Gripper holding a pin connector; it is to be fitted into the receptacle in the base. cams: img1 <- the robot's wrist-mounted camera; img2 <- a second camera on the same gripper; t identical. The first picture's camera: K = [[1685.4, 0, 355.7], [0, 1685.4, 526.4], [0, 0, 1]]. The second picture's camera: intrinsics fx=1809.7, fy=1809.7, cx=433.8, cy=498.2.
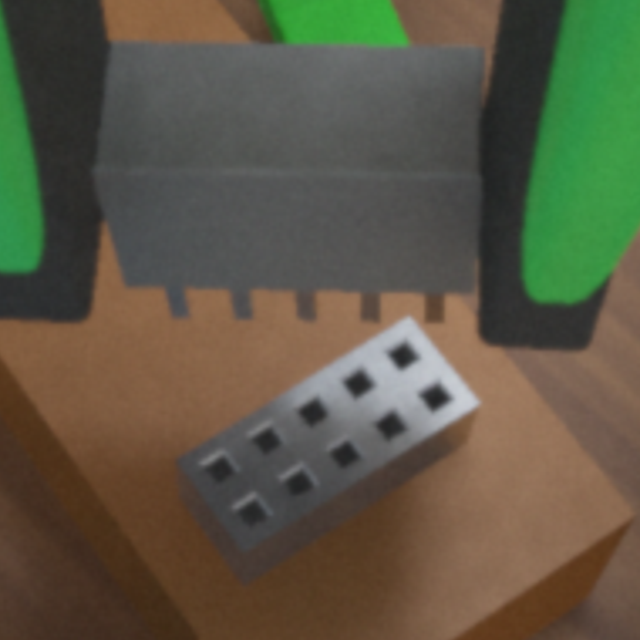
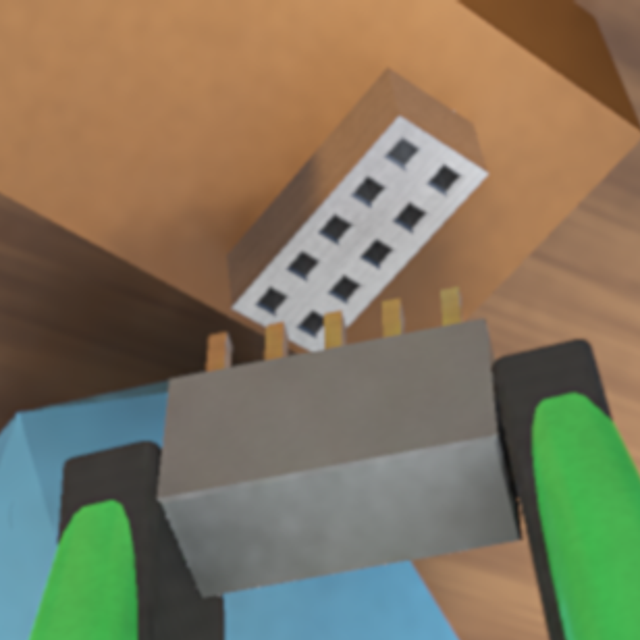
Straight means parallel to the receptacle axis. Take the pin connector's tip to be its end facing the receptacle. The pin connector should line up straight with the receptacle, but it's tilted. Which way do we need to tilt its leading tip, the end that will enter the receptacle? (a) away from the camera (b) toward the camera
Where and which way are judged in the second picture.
b

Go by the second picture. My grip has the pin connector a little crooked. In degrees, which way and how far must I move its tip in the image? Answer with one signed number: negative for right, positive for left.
6°

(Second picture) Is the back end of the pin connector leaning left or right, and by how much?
Left, 6°

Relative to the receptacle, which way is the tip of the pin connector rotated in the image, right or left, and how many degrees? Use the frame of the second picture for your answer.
Right, 6 degrees

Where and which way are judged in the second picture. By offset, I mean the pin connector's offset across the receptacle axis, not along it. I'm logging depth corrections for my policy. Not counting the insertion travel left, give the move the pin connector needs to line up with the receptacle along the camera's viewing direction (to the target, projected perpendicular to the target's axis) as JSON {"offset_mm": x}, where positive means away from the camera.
{"offset_mm": 4}

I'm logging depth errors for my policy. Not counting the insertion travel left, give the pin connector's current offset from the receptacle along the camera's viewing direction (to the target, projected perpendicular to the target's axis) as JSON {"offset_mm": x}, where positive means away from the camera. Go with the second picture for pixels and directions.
{"offset_mm": -4}

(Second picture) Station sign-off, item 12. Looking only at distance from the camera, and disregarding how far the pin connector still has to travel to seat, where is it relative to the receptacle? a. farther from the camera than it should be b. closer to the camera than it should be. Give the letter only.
b

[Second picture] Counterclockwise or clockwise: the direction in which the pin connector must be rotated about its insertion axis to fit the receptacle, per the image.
counterclockwise

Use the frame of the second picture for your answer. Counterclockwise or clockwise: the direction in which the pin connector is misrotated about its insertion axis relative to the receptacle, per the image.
clockwise

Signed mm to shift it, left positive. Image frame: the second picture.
-3 mm
